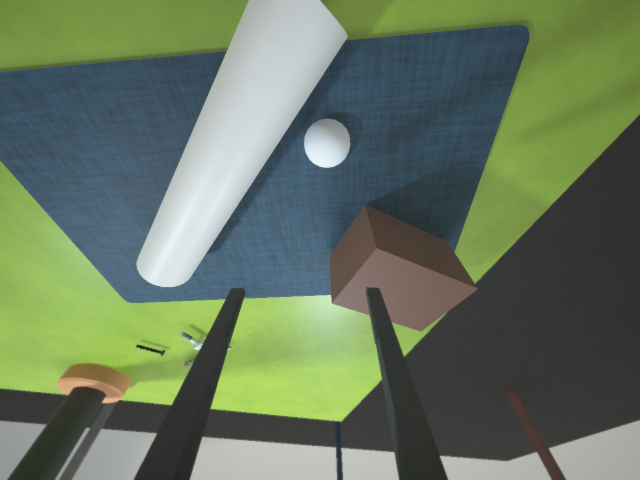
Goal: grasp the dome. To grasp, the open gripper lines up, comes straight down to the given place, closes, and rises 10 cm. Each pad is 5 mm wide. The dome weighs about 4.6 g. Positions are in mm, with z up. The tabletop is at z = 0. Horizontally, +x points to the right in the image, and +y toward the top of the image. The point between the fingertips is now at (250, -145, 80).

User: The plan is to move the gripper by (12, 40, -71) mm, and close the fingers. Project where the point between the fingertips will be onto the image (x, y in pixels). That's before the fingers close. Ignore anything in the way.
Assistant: (326, 170)

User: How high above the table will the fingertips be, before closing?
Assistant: 9 mm

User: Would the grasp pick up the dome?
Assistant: No

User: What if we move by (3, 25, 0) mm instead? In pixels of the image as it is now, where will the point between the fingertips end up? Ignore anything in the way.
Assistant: (309, 256)

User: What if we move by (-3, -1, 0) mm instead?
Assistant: (299, 291)

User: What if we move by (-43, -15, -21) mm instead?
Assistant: (242, 280)

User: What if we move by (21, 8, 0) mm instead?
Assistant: (345, 279)

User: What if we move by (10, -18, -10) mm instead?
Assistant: (323, 297)

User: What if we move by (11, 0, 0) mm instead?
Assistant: (324, 290)

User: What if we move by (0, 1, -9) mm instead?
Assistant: (306, 276)
